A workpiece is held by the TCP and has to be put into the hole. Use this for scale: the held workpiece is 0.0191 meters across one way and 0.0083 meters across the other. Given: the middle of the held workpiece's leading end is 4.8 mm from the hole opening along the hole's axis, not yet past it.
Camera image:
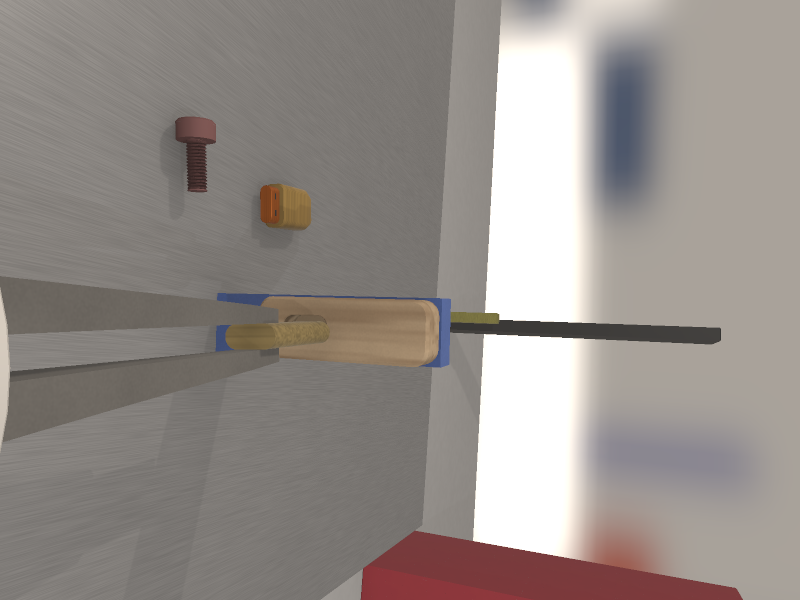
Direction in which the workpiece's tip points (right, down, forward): [0.36, 0.01, 0.93]
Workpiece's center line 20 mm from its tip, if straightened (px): (277, 334)
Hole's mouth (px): (304, 326)
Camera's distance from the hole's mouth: 22.5 cm

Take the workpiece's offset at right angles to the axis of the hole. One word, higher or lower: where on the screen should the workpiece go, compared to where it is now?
higher

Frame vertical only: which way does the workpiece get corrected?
Toward the top

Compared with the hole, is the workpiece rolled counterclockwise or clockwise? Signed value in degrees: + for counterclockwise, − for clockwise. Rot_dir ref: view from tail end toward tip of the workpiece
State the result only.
3

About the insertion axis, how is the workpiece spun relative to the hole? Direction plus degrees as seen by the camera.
CCW 3°
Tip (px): (307, 332)

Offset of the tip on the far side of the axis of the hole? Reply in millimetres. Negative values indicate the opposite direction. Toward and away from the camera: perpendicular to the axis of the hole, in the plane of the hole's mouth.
-3.9

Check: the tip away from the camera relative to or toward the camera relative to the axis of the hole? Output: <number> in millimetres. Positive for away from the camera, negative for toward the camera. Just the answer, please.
-3.9
